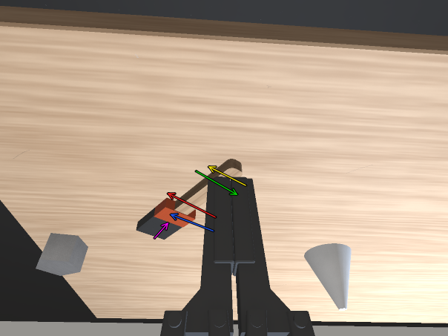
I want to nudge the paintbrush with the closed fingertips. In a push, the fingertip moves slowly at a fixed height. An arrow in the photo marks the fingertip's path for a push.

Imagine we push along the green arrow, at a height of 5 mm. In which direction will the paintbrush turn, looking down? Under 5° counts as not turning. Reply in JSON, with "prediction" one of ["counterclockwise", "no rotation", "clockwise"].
{"prediction": "clockwise"}
